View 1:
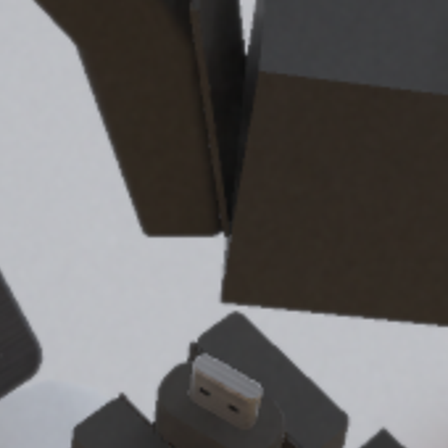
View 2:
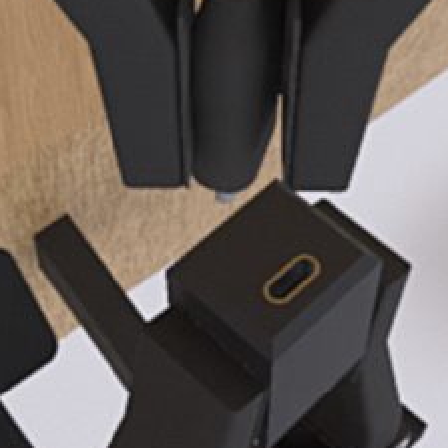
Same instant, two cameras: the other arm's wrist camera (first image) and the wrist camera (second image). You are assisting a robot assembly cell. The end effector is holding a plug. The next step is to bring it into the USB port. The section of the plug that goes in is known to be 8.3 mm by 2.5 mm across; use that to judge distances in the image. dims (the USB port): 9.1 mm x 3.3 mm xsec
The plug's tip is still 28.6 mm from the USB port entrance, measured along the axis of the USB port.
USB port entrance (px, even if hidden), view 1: (348, 192)
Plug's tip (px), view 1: (228, 376)
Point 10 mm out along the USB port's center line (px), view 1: (332, 252)
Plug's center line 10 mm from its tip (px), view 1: (219, 419)
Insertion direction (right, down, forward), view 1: [0.18, -0.65, -0.74]
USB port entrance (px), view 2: (291, 279)
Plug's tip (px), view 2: (231, 179)
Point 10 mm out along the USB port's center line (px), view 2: (294, 241)
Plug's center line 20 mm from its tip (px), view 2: (237, 77)
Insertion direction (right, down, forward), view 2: [0.01, 0.65, 0.76]
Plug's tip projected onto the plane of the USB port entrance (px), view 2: (231, 296)
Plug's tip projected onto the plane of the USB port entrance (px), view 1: (258, 217)
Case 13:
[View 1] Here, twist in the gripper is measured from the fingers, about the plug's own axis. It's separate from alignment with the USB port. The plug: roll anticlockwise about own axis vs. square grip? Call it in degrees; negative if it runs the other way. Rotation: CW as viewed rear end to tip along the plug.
-17
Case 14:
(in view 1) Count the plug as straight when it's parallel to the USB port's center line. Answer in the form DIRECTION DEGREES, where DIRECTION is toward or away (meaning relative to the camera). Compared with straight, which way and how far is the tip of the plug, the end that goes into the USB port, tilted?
toward 2
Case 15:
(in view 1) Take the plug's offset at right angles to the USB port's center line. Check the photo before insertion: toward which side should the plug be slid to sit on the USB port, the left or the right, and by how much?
The right, 7.7 mm
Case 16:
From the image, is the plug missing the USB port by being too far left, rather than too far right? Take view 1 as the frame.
Yes
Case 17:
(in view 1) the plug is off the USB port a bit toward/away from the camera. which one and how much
toward, 5.4 mm
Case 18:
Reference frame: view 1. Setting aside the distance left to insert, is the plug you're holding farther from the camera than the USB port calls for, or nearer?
Nearer
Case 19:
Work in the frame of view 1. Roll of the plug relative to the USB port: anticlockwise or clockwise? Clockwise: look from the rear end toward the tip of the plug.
Anticlockwise
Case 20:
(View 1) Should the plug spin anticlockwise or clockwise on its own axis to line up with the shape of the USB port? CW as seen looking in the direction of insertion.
Clockwise
